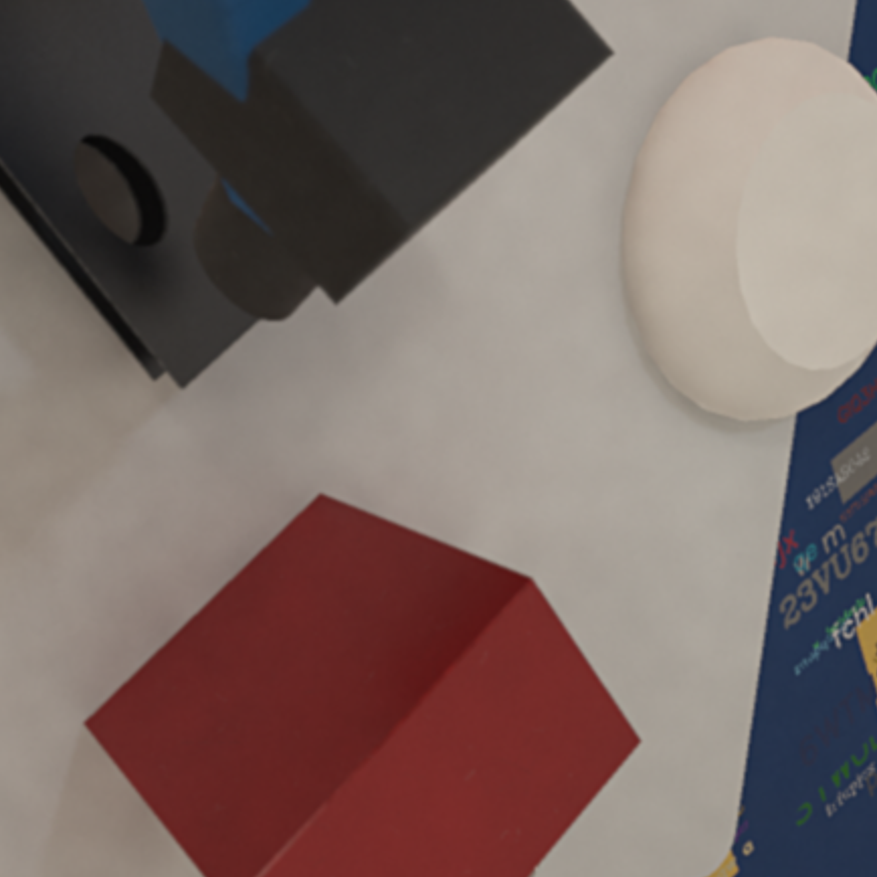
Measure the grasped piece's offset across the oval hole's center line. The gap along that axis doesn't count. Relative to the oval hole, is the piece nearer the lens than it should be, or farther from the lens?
Farther

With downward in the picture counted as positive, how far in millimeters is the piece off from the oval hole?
+16.8 mm

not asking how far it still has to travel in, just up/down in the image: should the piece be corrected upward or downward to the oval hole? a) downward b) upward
b

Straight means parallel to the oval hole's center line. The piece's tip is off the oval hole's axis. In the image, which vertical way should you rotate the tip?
Up

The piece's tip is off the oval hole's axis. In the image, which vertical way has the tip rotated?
Down

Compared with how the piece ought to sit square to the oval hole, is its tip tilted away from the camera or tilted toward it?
Away from the camera

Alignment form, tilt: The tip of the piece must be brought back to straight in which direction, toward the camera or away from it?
The tip must be brought back 12° toward the camera.
